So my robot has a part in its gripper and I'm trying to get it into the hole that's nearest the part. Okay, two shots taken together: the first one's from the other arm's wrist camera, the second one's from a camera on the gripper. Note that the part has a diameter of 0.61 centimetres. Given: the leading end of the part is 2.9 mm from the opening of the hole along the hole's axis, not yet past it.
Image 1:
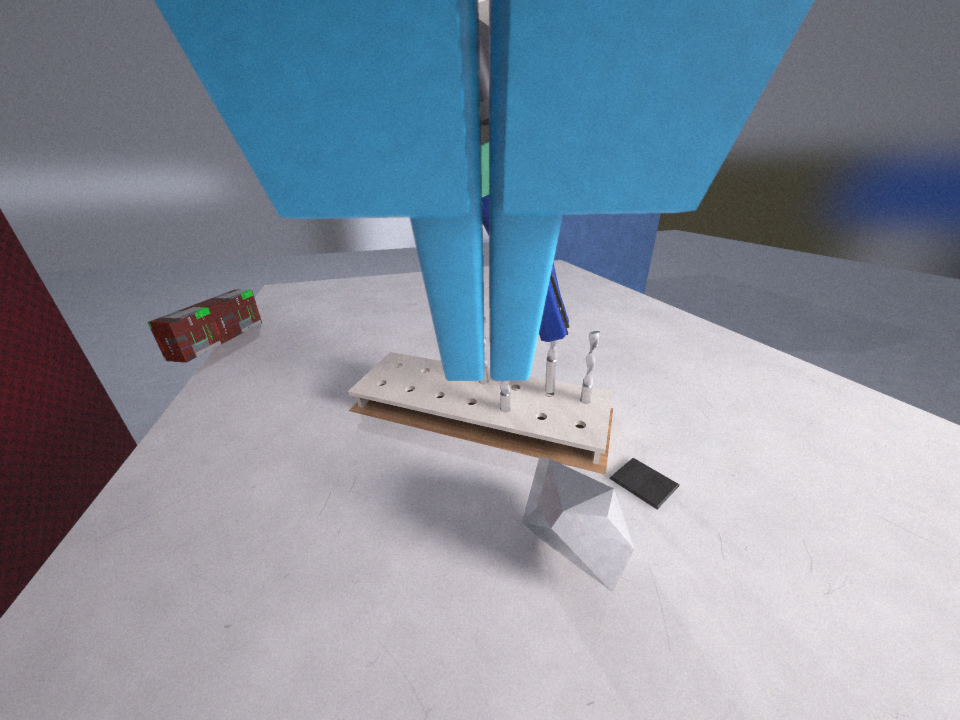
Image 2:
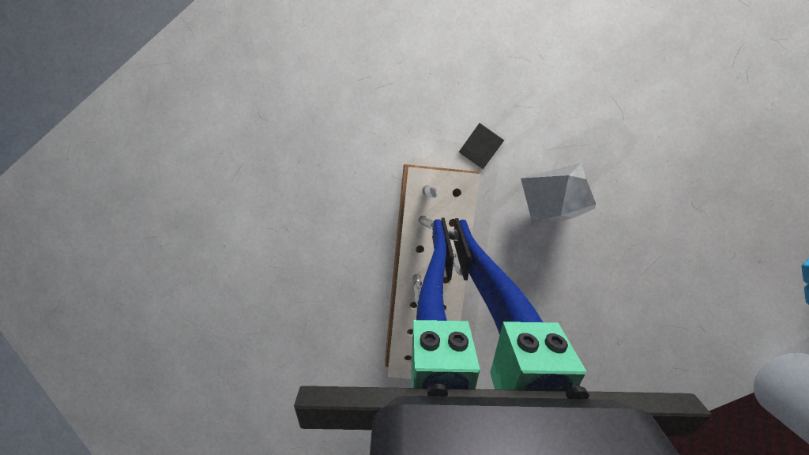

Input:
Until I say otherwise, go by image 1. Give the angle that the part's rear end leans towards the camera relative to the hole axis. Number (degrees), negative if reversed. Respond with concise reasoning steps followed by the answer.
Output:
If it were straight, the part would be seen about 52° from end-on
It's seen about 40° from end-on
Its rear end leans 52 - 40 = 12° towards the camera, so its leading end points away from the camera
So: 12
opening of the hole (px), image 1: (549, 393)
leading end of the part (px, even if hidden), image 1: (549, 390)
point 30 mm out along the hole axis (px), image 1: (552, 354)
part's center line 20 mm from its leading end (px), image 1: (551, 368)
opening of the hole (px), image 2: (423, 220)
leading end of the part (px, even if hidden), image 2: (423, 220)
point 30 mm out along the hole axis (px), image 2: (426, 226)
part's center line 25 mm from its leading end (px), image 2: (433, 225)
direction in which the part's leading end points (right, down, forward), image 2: [-0.20, -0.13, 0.97]
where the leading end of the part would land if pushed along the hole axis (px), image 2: (423, 220)
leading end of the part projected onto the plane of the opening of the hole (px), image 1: (549, 393)
